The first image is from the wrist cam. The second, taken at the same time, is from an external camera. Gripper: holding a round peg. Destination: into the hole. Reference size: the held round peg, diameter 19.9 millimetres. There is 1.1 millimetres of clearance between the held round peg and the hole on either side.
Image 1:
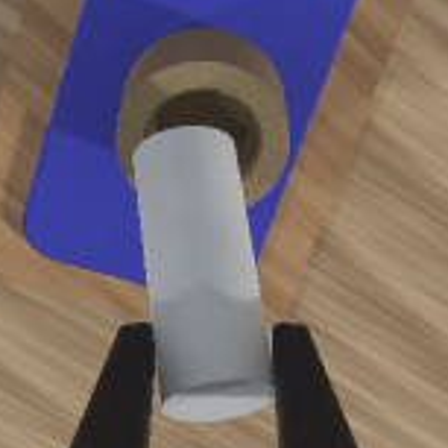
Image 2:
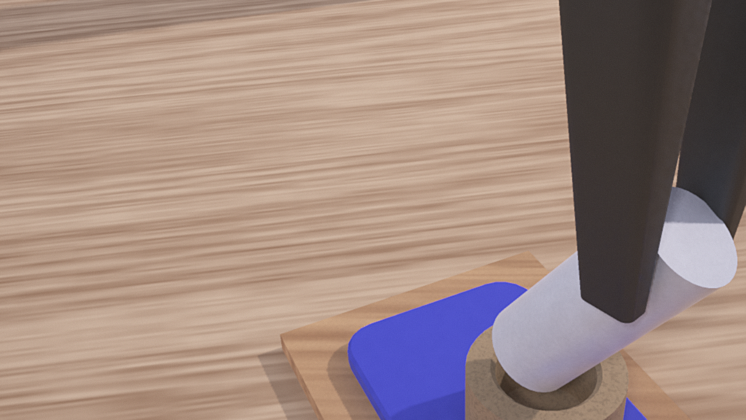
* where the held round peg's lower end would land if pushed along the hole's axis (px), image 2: [530, 374]
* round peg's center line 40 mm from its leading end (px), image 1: [211, 348]
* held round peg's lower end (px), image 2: [532, 347]
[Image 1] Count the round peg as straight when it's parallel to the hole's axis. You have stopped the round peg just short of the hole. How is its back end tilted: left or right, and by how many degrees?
Right, 9.1°
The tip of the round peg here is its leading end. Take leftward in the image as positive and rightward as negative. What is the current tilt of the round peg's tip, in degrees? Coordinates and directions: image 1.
9.1°
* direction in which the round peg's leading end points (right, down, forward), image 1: [-0.14, -0.82, 0.56]
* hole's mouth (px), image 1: [202, 142]
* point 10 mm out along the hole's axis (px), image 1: [202, 164]
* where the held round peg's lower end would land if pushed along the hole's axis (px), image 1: [185, 136]
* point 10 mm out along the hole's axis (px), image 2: [548, 335]
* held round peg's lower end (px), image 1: [184, 153]
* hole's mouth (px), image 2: [545, 368]
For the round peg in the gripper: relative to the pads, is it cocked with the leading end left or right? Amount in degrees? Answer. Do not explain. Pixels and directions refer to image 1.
left, 7.8°
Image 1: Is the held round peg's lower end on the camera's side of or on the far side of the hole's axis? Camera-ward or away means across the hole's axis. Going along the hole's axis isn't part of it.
camera's side
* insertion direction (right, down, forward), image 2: [0.05, 0.82, 0.57]
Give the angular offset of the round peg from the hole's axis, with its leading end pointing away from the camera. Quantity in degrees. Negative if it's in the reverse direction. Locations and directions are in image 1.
-33.2
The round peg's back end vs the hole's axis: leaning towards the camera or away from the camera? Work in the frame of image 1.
away
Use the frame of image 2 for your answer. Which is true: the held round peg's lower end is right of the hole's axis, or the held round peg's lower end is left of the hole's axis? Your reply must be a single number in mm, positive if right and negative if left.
-3
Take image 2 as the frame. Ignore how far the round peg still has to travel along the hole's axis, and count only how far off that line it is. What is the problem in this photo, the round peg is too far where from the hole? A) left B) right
A
